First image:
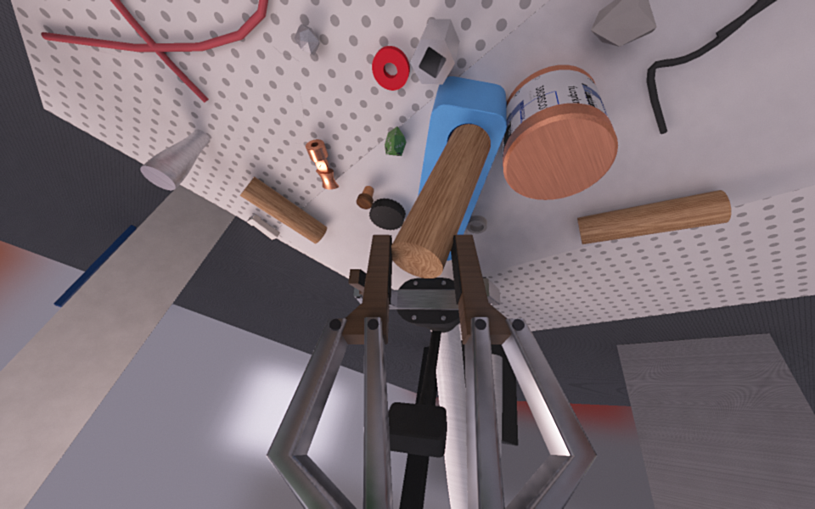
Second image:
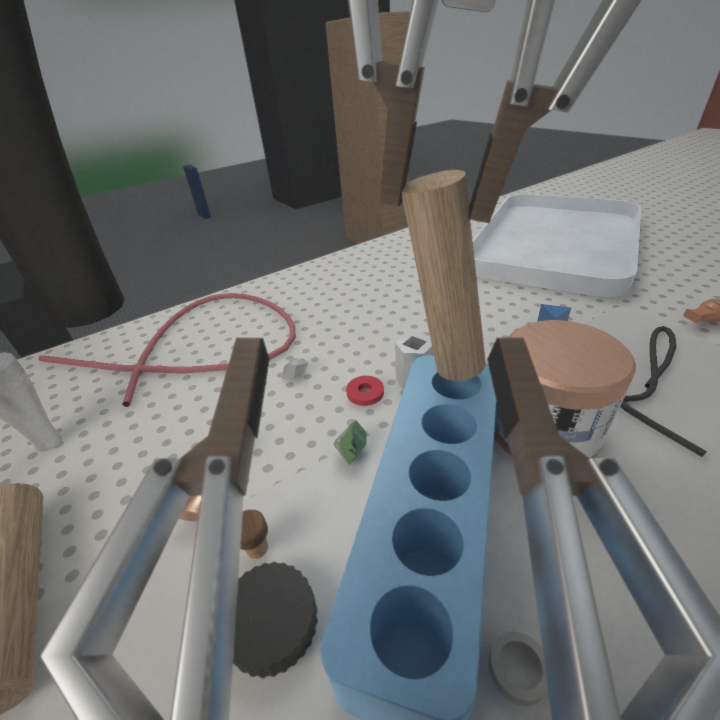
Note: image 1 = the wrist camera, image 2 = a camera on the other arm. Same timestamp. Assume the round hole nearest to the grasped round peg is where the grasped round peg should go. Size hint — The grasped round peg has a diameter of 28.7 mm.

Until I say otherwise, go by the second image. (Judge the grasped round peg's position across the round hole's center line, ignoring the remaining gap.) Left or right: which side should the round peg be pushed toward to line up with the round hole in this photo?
left

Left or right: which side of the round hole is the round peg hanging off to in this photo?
right

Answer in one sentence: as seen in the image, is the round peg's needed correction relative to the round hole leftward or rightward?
Its needed correction is leftward.

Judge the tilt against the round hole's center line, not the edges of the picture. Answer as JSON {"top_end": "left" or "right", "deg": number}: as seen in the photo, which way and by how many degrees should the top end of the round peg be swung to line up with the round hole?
{"top_end": "right", "deg": 11.4}

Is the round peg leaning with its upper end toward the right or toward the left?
Its upper end is leaning toward the left.

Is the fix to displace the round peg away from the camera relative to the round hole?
No

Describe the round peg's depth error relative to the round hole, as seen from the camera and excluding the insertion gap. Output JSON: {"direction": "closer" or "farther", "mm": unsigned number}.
{"direction": "farther", "mm": 5.4}
